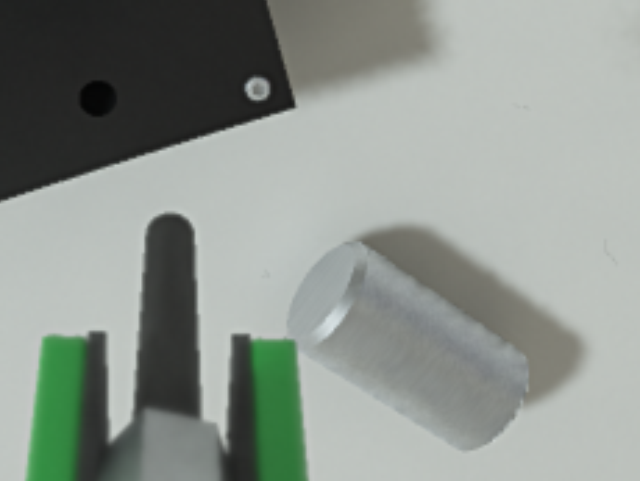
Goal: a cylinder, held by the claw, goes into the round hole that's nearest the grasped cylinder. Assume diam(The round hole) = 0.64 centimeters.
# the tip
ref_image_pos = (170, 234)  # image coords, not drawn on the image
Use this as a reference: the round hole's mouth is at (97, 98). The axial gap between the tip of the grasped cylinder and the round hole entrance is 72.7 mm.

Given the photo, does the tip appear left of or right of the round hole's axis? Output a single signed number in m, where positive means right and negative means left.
0.0056

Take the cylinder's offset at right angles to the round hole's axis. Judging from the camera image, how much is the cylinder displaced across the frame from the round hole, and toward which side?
5.6 mm toward the right

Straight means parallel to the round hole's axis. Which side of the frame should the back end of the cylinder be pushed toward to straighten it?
Right

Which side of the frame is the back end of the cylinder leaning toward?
Left

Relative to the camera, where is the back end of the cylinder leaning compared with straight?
Toward the camera

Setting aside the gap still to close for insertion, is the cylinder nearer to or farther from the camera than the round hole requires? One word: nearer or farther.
nearer

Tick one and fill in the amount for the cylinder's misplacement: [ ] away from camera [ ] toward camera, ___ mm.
Toward camera, 2.3 mm
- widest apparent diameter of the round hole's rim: 38 px
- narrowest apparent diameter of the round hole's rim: 36 px
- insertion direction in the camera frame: [-0.11, -0.48, 0.87]
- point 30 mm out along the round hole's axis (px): (107, 152)
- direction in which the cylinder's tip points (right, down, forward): [-0.01, -0.43, 0.90]
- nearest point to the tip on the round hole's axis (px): (128, 262)
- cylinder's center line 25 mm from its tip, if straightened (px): (194, 324)
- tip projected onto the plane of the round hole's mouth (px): (127, 78)
